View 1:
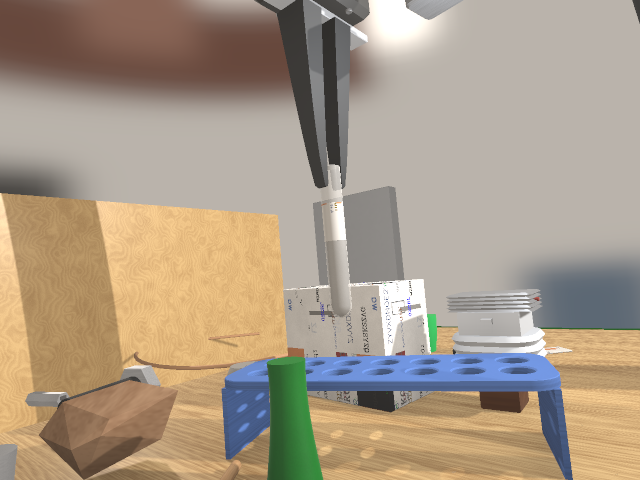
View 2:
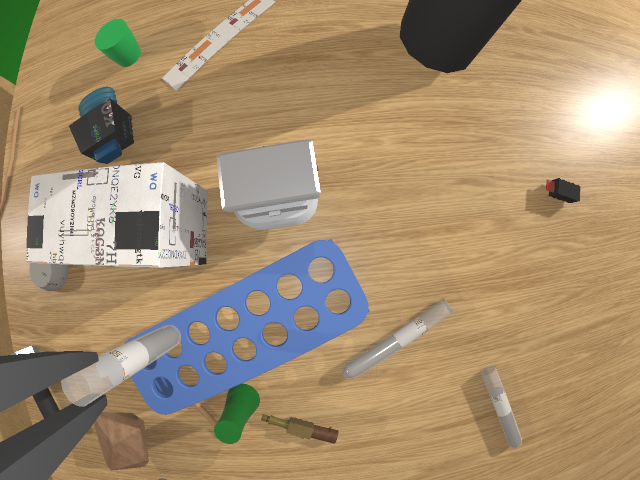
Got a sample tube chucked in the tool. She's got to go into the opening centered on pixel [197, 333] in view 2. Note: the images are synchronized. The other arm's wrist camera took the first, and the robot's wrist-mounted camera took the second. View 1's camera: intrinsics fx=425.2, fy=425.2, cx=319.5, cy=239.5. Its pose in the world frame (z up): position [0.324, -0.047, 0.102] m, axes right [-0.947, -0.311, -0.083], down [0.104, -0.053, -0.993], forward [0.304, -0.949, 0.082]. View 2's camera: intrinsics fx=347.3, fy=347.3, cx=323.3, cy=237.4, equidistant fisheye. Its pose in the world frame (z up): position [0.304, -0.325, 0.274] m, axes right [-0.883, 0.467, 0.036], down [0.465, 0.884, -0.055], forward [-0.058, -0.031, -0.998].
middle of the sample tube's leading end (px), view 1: [342, 317]
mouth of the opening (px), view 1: [347, 362]
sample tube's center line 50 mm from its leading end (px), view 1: [335, 242]
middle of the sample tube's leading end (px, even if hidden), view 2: [173, 334]
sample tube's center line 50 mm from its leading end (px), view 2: [136, 354]
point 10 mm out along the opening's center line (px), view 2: [193, 337]
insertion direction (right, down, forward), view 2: [-0.04, 0.05, 1.00]
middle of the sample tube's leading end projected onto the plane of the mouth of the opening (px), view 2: [188, 325]
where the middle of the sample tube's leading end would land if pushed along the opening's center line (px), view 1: [345, 359]

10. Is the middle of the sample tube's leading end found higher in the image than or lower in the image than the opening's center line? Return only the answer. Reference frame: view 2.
higher

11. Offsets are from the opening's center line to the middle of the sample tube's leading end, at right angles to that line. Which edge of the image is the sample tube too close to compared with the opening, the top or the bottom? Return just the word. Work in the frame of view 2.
top

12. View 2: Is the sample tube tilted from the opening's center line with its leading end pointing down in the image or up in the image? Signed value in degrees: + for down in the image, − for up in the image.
0

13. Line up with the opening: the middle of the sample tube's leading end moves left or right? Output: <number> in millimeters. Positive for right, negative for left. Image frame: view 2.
+7

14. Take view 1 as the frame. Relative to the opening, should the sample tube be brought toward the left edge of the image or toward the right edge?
It should be brought toward the right edge.
